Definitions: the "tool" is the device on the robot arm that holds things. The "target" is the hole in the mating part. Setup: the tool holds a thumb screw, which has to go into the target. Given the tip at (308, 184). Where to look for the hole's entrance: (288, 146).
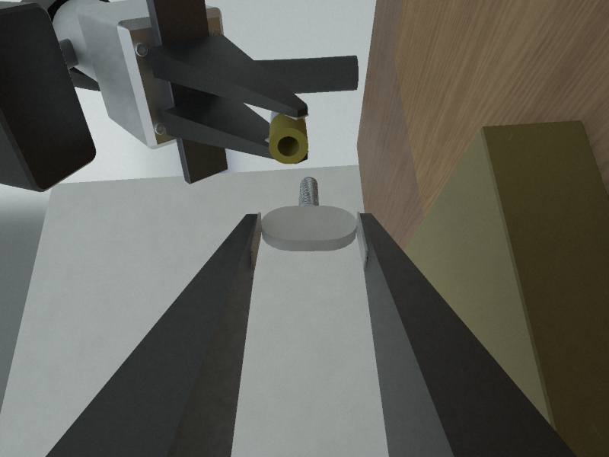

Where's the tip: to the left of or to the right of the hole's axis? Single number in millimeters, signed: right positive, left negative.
6

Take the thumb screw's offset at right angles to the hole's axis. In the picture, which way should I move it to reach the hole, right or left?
left

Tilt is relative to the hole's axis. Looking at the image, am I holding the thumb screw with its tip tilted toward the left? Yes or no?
No

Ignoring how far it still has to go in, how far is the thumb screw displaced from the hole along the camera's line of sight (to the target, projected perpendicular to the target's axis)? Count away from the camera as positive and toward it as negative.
+10 mm

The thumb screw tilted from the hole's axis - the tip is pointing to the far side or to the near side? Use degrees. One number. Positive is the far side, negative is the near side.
6

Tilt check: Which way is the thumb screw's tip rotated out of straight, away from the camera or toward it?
The tip is rotated 6° away from the camera.

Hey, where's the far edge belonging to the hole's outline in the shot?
(289, 156)

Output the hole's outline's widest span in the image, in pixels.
22 px

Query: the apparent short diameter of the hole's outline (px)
20 px

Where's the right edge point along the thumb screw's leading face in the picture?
(317, 184)

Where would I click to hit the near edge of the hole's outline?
(287, 136)

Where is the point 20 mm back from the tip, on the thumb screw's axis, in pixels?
(308, 215)

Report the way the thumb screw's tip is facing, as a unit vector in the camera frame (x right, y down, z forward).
[0.01, -0.52, 0.85]

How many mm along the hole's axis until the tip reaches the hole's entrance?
8 mm

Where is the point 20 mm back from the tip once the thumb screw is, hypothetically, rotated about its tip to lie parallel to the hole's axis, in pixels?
(312, 221)

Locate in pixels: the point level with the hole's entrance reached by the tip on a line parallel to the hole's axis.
(307, 172)

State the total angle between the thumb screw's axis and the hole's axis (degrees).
6 deg
